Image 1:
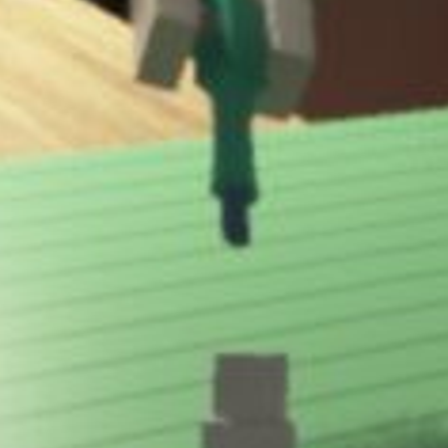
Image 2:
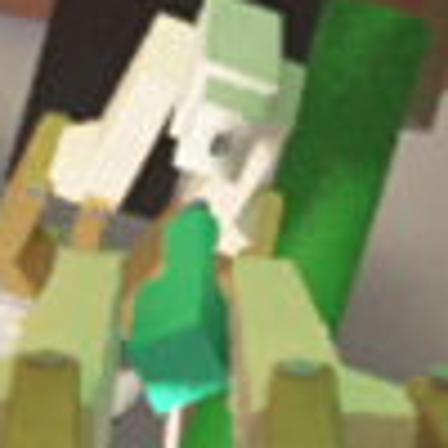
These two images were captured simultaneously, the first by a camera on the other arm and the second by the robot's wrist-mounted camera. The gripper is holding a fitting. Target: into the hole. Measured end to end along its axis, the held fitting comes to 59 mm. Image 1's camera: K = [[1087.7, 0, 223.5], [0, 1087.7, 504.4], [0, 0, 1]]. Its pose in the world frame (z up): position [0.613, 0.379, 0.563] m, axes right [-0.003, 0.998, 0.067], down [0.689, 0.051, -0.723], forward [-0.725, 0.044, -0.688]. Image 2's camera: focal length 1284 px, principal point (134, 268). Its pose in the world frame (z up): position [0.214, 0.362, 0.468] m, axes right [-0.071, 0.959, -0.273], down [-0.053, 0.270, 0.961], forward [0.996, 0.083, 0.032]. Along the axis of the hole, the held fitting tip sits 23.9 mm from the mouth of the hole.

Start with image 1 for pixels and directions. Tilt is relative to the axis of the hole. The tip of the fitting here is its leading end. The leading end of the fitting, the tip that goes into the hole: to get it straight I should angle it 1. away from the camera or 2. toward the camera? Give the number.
1
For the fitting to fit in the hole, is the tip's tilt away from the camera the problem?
No
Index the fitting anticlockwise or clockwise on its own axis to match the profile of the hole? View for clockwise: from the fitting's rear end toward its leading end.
anticlockwise
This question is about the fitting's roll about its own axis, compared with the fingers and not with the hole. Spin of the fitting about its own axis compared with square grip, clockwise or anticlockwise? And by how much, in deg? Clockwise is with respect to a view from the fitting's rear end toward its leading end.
Unclear from this view: somewhere between 3° anticlockwise and 41° anticlockwise. I'd look again from closer, or from another side.
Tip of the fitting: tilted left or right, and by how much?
Right by 3°
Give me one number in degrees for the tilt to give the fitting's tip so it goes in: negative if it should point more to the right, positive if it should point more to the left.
+3°
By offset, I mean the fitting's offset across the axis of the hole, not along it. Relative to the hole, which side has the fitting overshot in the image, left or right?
Left
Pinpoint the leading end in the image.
(235, 240)
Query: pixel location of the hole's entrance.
(251, 365)
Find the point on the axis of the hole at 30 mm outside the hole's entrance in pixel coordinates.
(257, 208)
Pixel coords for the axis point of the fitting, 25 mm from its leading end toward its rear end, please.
(232, 134)
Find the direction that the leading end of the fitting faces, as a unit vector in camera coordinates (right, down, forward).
[0.02, 0.91, -0.41]
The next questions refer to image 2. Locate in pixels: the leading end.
(194, 209)
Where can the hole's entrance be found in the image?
(220, 146)
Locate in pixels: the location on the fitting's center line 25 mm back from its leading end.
(189, 266)
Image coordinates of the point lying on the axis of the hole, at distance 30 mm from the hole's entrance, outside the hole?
(212, 238)
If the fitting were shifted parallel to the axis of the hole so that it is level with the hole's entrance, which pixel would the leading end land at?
(202, 138)
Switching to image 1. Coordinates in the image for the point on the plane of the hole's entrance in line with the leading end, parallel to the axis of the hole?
(230, 365)
